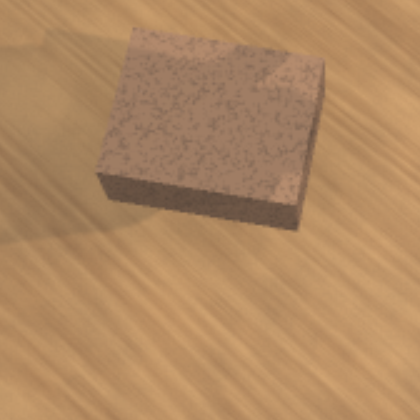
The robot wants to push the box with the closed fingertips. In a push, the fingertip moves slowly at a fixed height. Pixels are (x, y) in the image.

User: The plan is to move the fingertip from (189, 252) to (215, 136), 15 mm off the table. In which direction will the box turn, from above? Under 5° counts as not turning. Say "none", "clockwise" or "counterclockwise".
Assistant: none
